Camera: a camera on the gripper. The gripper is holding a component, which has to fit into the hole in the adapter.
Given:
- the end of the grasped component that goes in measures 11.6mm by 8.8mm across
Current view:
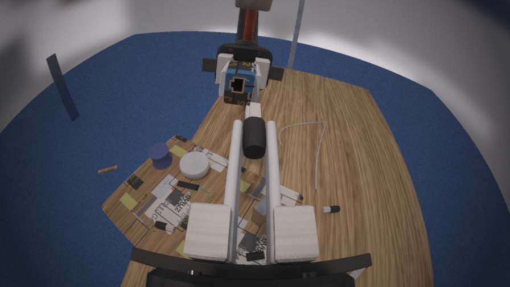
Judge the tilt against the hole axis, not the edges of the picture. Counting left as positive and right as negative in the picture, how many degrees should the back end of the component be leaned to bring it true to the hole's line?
2°
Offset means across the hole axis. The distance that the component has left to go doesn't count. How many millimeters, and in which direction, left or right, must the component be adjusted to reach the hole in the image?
12.8 mm, left
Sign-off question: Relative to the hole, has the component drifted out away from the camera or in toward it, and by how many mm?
Out away from the camera, 1.4 mm
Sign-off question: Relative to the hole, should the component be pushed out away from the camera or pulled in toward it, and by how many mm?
In toward the camera, 1.4 mm
